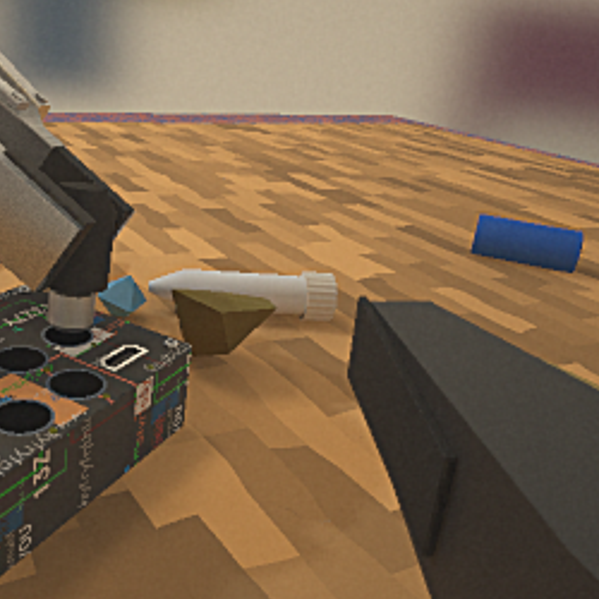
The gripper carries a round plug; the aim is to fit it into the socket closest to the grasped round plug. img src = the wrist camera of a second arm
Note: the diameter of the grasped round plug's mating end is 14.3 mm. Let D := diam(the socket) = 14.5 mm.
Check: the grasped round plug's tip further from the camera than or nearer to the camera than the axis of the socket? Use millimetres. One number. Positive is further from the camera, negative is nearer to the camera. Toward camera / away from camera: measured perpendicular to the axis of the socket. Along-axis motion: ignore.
1.9
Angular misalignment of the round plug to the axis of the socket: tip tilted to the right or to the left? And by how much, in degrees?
left, 3 deg
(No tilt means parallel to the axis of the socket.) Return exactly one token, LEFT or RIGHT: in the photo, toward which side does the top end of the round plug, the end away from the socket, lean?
RIGHT
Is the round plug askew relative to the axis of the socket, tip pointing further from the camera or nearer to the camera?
nearer
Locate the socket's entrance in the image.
(67, 335)
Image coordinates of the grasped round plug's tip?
(69, 326)
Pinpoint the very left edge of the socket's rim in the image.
(43, 334)
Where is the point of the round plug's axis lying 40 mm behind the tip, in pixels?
(82, 199)
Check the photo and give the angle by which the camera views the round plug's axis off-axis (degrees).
70 deg
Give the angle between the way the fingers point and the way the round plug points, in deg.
59 deg
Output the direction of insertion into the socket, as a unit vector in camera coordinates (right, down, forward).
[-0.08, 0.93, 0.36]
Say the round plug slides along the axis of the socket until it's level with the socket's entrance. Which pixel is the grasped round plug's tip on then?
(69, 332)
